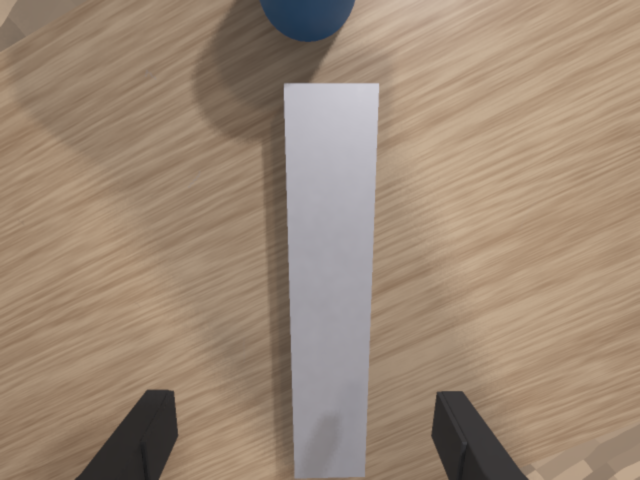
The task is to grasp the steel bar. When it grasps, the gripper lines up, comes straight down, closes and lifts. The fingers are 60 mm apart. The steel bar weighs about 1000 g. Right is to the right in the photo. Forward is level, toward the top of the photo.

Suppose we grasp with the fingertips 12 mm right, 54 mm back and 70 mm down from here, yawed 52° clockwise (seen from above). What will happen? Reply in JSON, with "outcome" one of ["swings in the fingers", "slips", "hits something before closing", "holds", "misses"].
{"outcome": "hits something before closing"}
